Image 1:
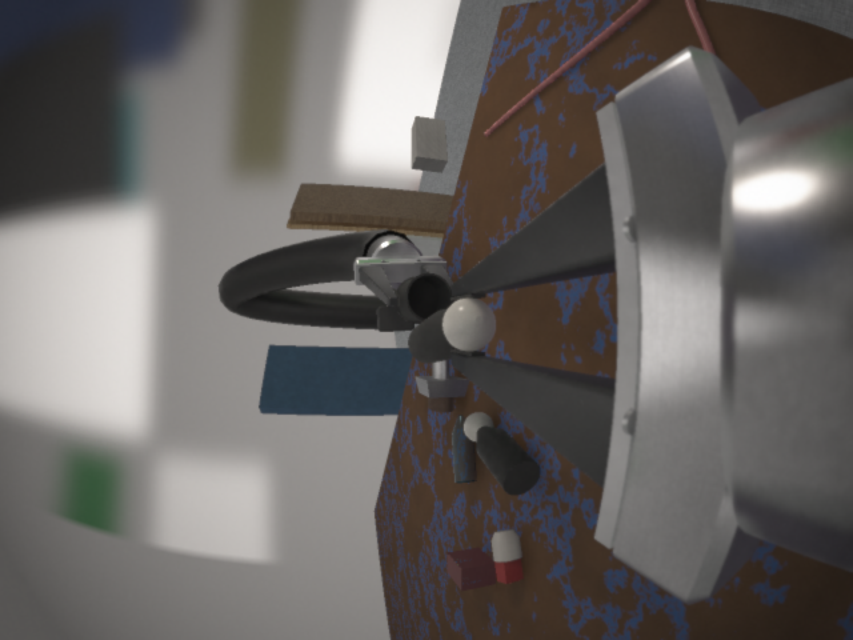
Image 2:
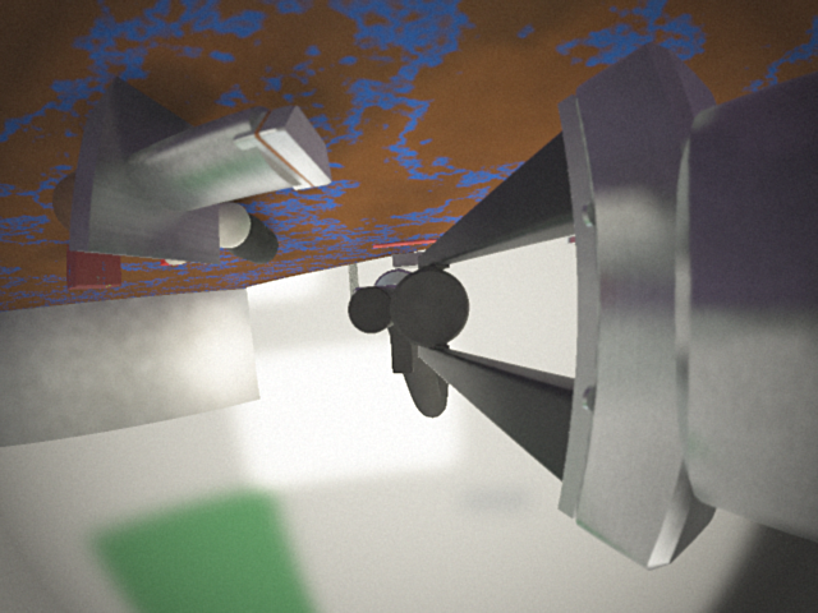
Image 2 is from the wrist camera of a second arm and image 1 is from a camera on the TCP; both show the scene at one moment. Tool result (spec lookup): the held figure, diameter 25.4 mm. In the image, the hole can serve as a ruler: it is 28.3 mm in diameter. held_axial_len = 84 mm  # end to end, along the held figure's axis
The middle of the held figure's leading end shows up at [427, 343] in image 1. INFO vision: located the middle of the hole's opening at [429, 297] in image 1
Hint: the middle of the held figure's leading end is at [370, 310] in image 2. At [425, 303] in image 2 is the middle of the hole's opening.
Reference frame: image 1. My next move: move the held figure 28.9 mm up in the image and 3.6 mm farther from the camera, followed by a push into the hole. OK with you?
No. Tilt the held figure's rear end 9.4° down in the image, pivoting on its leading end. Then make that move, and slide it straight in.
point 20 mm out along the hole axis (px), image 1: [439, 294]
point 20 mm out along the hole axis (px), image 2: [423, 300]
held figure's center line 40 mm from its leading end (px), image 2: [386, 306]
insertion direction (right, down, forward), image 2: [0.02, 0.08, -1.00]

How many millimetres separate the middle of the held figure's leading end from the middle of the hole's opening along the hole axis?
Hard to tell at this size: probably 0 to 17 mm. A closer look would settle it.
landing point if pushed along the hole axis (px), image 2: [369, 311]
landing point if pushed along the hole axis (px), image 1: [425, 342]

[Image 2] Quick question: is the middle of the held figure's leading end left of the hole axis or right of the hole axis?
left

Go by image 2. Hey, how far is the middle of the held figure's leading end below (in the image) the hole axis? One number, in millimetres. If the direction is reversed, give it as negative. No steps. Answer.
4.0

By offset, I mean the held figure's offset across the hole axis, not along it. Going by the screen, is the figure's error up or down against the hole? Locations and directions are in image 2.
The error is down on the screen.
